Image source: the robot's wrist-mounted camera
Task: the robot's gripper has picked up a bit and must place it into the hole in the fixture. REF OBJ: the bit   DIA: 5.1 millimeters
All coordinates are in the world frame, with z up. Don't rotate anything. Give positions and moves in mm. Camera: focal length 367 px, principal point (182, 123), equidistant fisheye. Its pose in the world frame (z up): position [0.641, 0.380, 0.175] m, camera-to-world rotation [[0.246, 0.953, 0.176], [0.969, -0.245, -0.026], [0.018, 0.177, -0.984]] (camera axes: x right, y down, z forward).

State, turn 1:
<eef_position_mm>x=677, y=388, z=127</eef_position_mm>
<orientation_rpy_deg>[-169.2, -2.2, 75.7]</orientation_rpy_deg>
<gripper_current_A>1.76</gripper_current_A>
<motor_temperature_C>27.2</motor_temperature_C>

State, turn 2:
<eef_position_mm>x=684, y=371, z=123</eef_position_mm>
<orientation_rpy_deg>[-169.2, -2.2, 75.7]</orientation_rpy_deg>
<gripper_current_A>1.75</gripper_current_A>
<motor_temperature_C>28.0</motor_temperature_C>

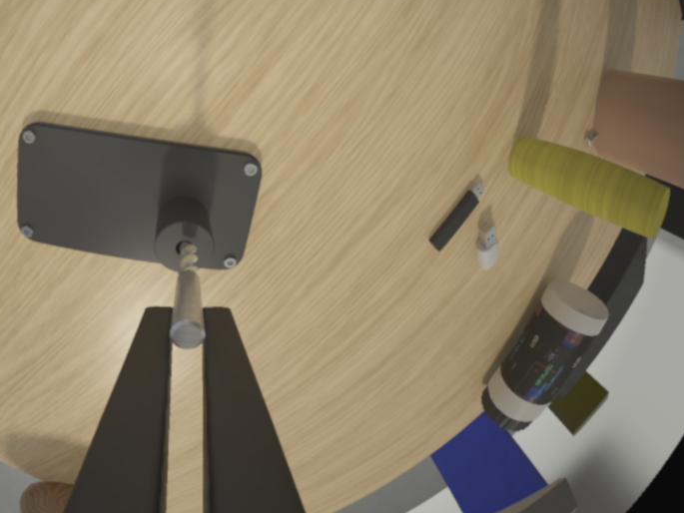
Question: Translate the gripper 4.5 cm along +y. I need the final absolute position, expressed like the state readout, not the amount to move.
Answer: x=684, y=416, z=123
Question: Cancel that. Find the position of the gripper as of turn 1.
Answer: x=677, y=388, z=127
